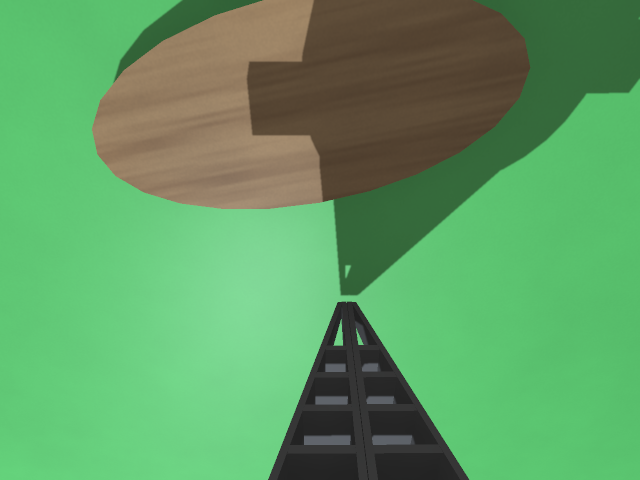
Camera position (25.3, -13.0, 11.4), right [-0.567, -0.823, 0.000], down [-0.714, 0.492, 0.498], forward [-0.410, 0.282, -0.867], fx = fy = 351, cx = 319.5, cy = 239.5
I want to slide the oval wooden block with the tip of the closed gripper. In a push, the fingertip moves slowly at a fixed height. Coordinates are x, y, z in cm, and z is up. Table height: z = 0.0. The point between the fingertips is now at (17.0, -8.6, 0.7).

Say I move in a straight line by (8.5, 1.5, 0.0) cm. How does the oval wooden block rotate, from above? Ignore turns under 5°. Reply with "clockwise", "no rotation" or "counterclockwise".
clockwise

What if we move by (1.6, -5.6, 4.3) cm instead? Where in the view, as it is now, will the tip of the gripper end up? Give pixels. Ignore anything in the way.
(527, 281)
